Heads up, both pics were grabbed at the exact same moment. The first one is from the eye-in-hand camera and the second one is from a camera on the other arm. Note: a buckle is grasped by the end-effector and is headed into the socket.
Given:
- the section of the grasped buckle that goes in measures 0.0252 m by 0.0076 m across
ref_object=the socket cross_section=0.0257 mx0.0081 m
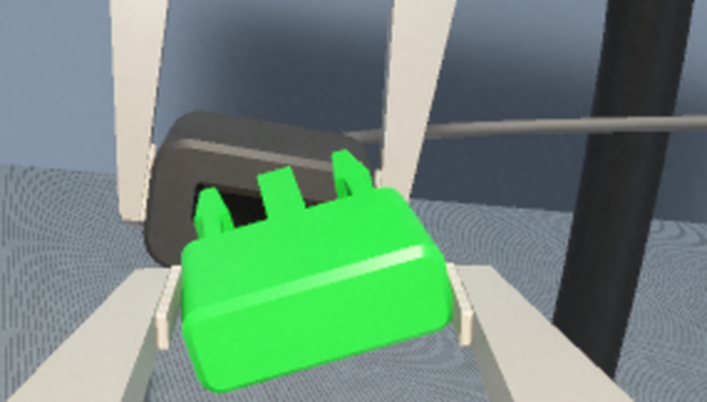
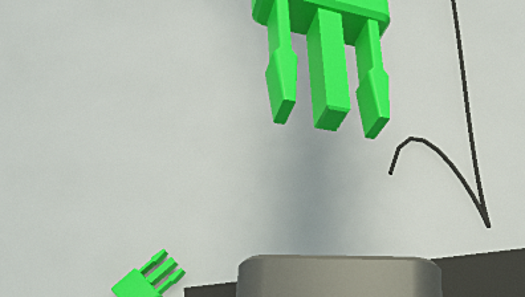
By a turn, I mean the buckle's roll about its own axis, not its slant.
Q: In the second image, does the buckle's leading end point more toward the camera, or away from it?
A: Toward
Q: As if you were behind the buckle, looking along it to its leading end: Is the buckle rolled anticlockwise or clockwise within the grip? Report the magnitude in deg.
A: Anticlockwise, 14 deg
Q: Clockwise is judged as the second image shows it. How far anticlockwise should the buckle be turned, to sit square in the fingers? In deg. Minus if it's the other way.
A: +14
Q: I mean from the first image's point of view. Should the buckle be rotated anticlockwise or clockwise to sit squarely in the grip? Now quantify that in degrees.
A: Clockwise, 14 deg
